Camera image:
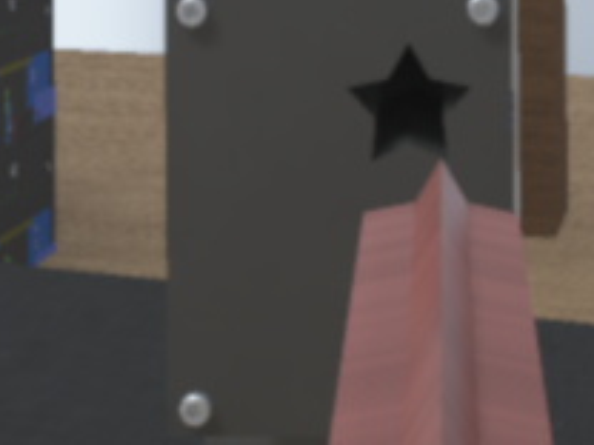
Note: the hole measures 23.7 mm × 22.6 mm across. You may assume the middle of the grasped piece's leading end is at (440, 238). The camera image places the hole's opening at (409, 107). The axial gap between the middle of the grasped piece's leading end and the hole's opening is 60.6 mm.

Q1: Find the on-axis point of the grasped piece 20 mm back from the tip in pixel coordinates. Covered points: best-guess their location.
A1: (440, 309)

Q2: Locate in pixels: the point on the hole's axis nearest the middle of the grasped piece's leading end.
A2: (396, 226)

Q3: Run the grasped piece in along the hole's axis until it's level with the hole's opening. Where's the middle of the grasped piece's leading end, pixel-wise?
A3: (441, 116)

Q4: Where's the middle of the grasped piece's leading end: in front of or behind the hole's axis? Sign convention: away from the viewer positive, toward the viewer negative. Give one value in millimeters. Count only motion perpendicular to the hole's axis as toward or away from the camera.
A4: 1.3

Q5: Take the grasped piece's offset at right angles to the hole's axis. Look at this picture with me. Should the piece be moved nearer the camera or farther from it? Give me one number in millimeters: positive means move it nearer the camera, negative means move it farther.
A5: +1.3 mm

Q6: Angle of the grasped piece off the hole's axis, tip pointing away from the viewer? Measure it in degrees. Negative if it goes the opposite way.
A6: -3

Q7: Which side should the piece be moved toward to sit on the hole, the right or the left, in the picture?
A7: left

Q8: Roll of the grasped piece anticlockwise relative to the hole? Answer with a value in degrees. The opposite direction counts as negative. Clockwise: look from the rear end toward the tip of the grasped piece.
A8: -1

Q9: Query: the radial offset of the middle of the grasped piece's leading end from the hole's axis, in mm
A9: 6.4
